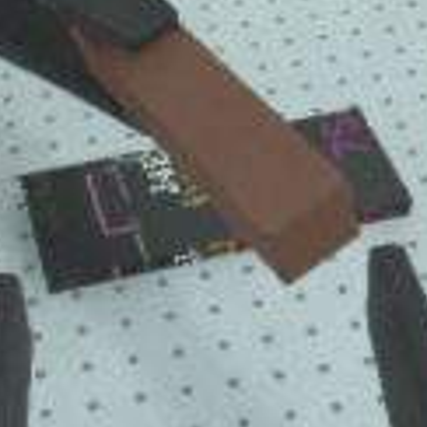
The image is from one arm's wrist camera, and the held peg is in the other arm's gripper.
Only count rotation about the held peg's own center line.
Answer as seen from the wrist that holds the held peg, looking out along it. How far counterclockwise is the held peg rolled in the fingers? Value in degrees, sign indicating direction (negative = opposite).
-10
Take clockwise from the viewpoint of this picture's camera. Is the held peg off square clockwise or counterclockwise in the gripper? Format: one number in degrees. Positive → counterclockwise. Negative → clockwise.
10
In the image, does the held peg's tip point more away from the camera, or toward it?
toward
